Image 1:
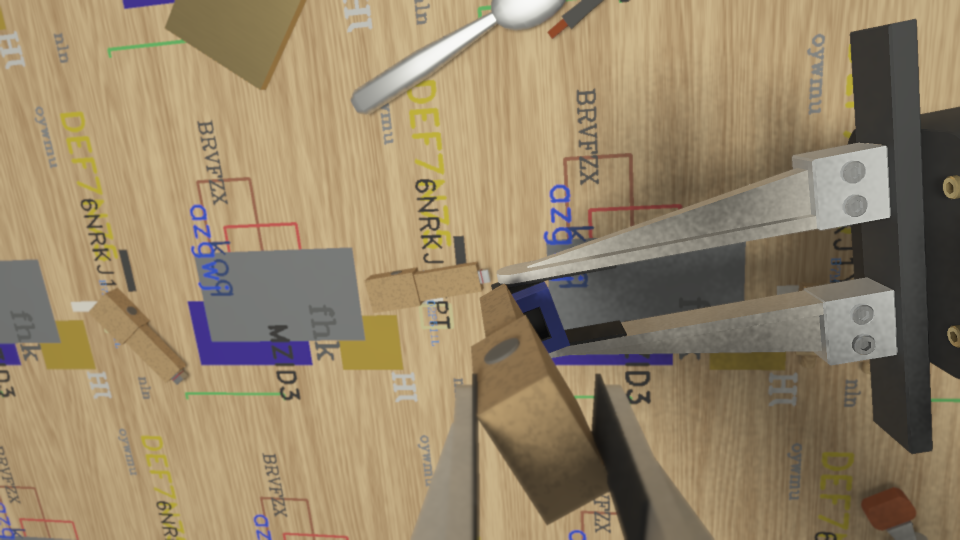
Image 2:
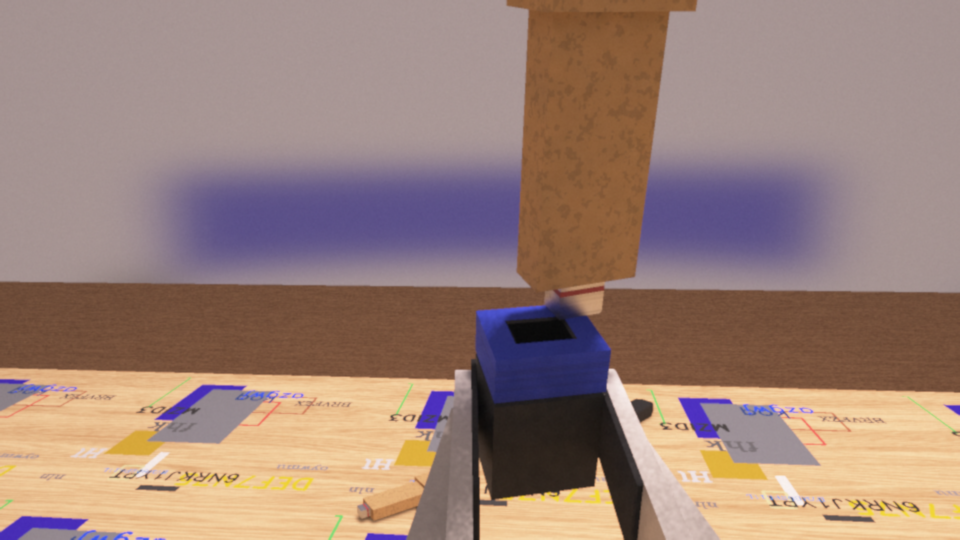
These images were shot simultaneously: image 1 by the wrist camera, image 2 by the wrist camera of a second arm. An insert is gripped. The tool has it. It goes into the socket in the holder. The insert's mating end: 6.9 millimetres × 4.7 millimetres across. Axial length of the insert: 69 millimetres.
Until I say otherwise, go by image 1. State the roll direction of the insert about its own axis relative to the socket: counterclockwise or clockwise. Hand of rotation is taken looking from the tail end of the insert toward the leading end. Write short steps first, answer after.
Across its leading end, its midline runs from (498, 316) to (515, 306)
Matched to the socket, that would run from (497, 314) to (516, 307)
So it's rolled about 9° counterclockwise
So: Counterclockwise
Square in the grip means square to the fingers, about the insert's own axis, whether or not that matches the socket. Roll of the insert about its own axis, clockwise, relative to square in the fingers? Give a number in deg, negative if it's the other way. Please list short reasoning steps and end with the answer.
Across its leading end, its midline runs from (498, 316) to (515, 306)
Square in the fingers, that would run from (496, 311) to (516, 311)
So it's rolled about 31° counterclockwise
So: -31
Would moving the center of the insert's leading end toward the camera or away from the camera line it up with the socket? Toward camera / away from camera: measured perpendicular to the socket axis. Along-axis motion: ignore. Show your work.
Image 1: leading end at (506, 311), socket at (533, 326)
Image 2: leading end at (572, 309), socket at (540, 329)
Let g be the gap along the axis, d the offset away from image 1's camera, and s the offset to the right in image 1
s ≈ -4.8 mm
In image 1 it looks -5.8 mm out along the axis: 0.32 g + 0.95 d + 0.04 s = -5.8
In image 2 it looks 3.2 mm out along the axis: 0.87 g - 0.13 d - 0.48 s = 3.2
Solving: g = 0.1 mm, d = -6.0 mm
So: Away
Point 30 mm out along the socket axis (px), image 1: (552, 373)
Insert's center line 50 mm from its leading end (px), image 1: (531, 396)
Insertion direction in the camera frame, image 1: [-0.04, -0.22, 0.98]
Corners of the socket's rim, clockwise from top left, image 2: (507, 321), (561, 317), (574, 337), (517, 342)
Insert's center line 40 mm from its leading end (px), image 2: (598, 14)
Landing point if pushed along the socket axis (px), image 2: (572, 310)
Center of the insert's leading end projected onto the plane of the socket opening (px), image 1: (506, 311)
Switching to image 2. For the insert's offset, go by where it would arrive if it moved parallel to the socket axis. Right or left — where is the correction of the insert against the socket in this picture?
Left
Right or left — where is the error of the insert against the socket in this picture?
Right
